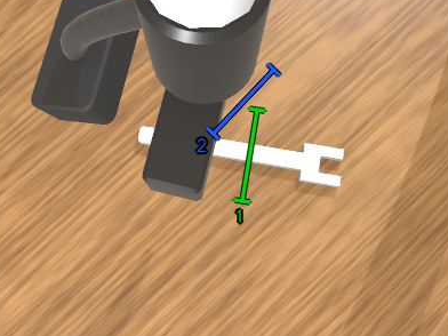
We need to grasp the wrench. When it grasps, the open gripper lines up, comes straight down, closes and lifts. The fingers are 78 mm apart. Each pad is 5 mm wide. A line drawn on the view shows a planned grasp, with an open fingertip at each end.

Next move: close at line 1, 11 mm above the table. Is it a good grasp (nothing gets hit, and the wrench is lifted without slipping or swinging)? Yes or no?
No
